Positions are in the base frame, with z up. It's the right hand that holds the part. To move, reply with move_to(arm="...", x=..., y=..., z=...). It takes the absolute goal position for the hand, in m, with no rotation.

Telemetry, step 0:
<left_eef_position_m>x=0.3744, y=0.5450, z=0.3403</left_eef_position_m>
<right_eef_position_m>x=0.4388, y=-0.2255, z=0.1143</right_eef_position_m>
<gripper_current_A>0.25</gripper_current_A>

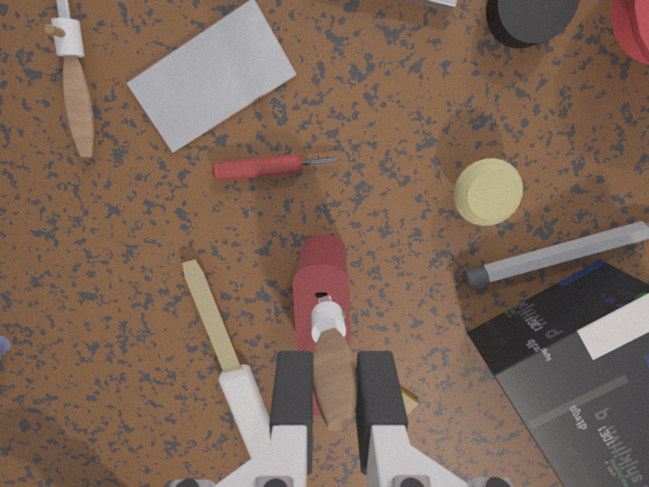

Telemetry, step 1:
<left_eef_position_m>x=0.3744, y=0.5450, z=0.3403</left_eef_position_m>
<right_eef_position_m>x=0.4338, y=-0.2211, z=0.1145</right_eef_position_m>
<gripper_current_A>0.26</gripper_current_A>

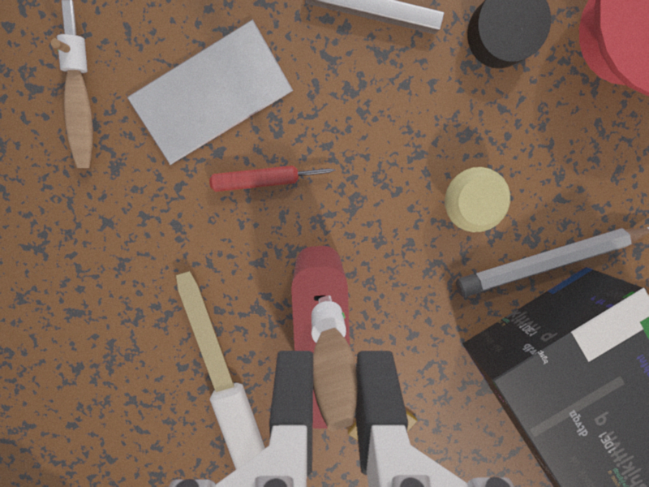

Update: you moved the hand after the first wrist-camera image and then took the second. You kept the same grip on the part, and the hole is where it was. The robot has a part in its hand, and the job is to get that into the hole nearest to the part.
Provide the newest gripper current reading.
0.26 A
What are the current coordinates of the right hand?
x=0.4338, y=-0.2211, z=0.1145
